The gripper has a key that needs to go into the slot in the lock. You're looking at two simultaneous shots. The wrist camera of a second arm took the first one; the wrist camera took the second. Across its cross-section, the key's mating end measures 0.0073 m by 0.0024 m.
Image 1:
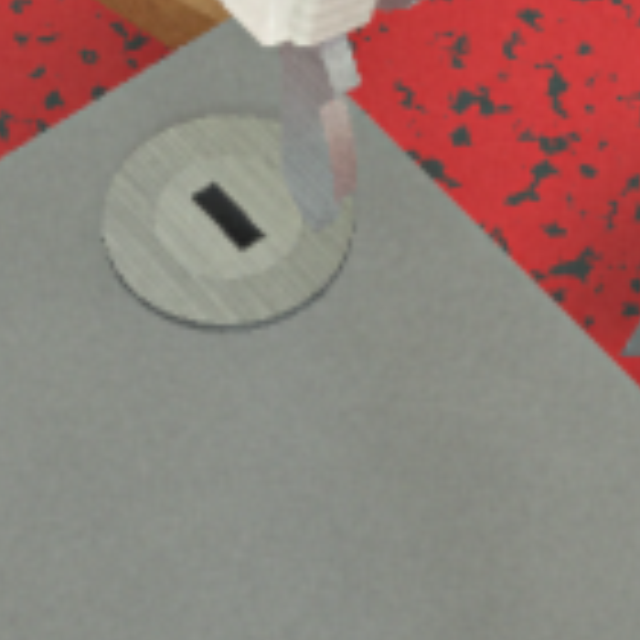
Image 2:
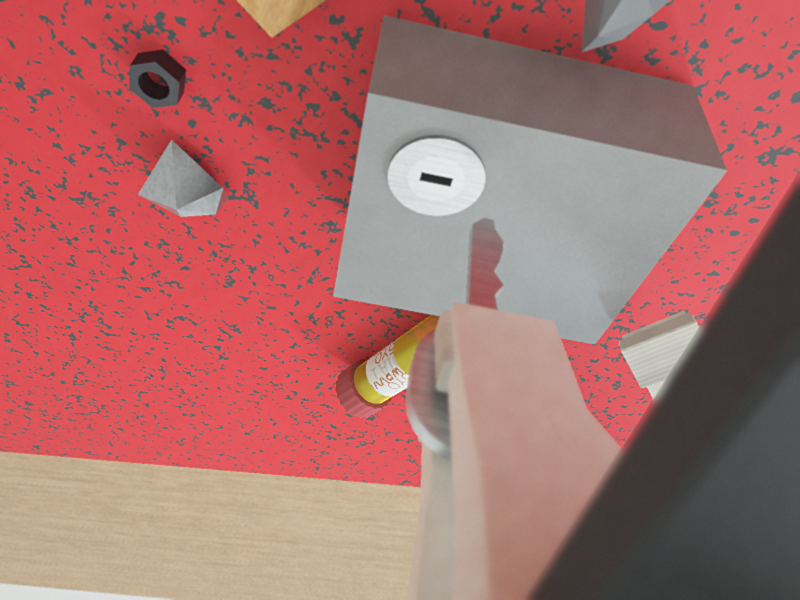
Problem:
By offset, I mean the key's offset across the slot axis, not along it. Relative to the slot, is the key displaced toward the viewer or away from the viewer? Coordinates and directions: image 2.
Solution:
Away from the viewer
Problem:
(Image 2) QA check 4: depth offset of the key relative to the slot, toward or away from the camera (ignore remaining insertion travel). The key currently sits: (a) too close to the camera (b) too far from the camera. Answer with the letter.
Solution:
b
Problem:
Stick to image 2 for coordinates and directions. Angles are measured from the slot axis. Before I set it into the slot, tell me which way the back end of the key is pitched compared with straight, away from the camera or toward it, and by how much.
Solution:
Toward the camera by 3°
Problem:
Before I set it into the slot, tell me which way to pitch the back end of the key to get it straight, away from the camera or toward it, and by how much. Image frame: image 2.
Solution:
Away from the camera by 3°
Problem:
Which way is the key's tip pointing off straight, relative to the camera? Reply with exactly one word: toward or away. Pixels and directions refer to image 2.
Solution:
away
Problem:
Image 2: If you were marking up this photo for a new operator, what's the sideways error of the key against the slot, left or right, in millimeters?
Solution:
Right, 11.9 mm
